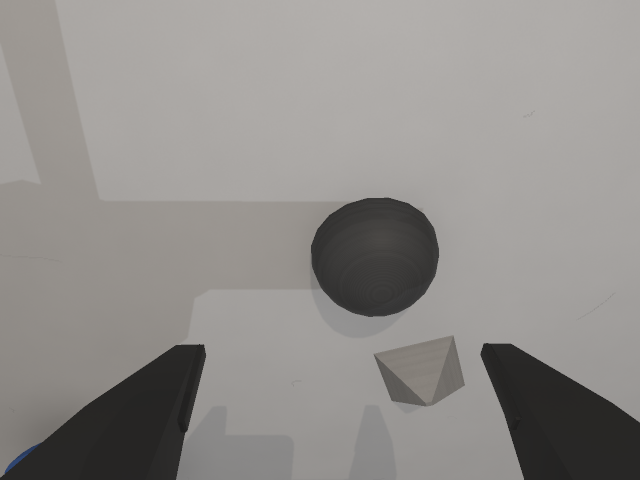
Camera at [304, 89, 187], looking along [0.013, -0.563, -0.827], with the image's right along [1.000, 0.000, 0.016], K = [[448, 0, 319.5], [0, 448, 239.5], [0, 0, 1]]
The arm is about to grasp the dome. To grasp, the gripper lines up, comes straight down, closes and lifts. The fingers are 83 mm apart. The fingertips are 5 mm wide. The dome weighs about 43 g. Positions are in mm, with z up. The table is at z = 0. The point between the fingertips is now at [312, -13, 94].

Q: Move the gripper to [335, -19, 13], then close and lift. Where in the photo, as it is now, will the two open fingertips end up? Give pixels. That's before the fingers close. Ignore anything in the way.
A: [291, 221] and [471, 221]

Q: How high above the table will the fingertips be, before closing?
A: 13 mm

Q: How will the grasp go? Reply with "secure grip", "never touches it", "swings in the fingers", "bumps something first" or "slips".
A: slips

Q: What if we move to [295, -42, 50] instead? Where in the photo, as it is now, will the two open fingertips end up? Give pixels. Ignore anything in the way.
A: [194, 315] and [392, 315]

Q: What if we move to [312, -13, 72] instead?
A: [217, 298] and [459, 298]

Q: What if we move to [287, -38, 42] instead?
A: [177, 295] and [371, 295]

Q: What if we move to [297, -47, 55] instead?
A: [199, 334] and [399, 333]

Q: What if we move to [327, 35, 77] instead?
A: [244, 178] and [548, 179]

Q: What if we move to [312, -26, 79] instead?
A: [219, 340] and [460, 339]

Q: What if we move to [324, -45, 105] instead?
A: [248, 444] and [506, 442]

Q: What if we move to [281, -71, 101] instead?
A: [137, 475] and [368, 472]
